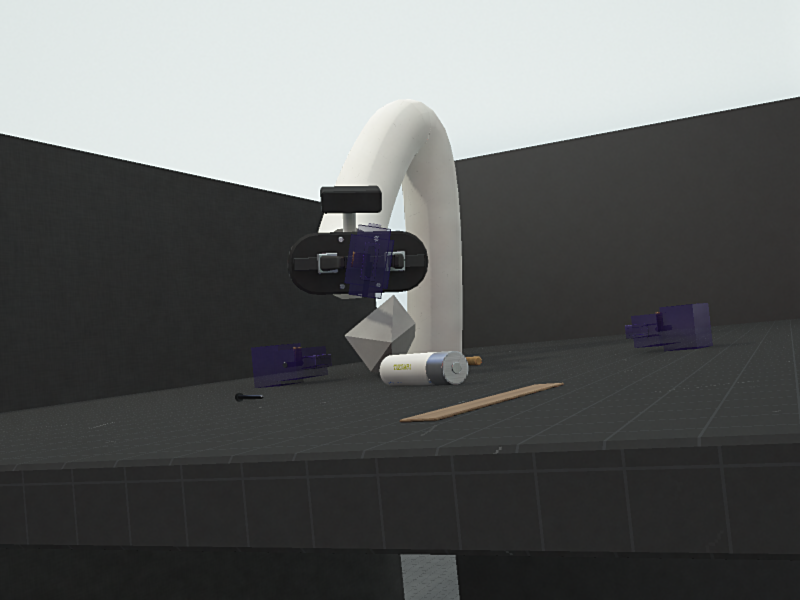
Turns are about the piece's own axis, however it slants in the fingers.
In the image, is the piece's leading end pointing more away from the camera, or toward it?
toward

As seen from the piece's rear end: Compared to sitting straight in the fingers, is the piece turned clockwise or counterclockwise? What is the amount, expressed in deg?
10° counterclockwise
